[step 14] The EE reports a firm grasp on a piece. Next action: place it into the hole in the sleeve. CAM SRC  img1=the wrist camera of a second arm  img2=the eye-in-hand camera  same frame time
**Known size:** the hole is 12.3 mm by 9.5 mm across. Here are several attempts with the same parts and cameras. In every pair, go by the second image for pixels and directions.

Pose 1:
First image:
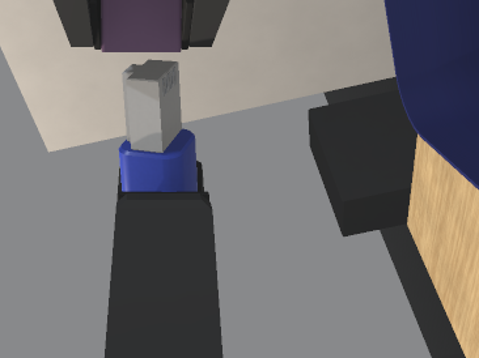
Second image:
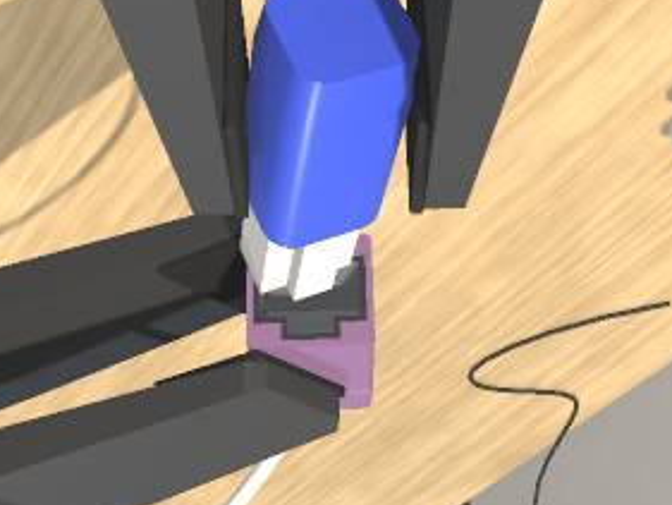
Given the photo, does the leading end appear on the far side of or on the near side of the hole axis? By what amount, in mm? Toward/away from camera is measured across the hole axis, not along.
2 mm to the far side
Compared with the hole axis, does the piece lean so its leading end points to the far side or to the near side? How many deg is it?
3° to the near side
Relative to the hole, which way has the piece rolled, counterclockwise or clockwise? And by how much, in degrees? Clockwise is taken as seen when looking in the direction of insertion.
22° counterclockwise
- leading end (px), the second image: (294, 257)
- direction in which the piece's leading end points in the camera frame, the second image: [-0.13, 0.50, 0.86]

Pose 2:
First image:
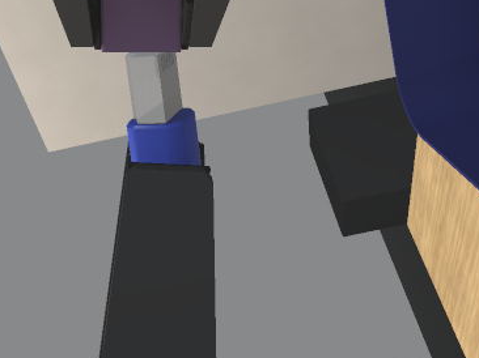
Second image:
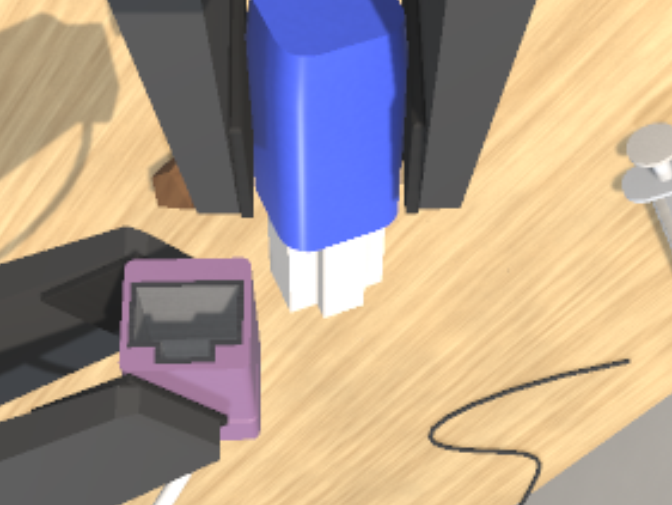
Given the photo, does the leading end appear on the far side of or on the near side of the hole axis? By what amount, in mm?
0 mm
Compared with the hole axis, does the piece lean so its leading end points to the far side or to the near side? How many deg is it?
7° to the near side
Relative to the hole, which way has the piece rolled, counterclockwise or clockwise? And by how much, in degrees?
21° counterclockwise
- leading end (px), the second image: (325, 276)
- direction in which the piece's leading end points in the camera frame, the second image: [-0.01, 0.60, 0.80]
